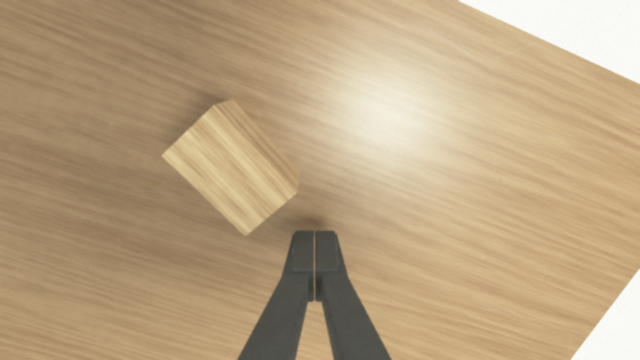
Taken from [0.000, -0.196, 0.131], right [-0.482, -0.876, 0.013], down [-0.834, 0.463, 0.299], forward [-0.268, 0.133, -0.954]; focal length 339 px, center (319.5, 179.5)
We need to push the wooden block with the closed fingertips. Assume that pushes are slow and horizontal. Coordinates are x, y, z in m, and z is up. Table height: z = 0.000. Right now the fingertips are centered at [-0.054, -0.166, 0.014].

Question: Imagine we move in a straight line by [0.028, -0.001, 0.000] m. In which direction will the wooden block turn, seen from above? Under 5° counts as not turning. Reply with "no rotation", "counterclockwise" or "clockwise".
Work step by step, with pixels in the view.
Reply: The push goes from [314, 244] to [279, 183].
In the view, it goes mostly up.
The center of mass is at [238, 164].
The push's line passes right of the center of mass.
Pushing up, right of the center of mass, turns it counterclockwise.
Answer: counterclockwise
